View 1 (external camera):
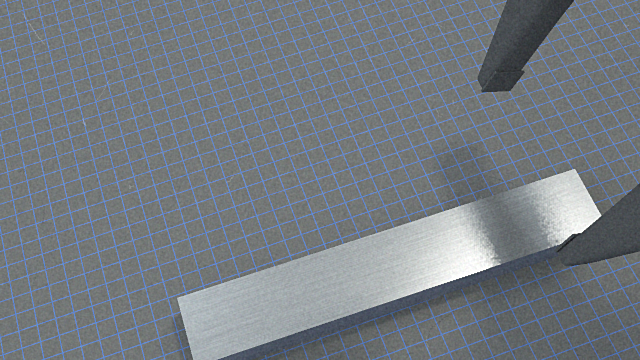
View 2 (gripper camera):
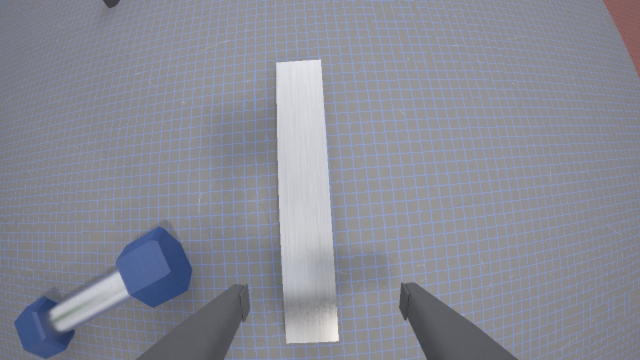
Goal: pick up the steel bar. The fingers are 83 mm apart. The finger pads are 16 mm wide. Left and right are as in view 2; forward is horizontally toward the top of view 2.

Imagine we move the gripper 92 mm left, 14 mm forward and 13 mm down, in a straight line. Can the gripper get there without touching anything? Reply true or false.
false
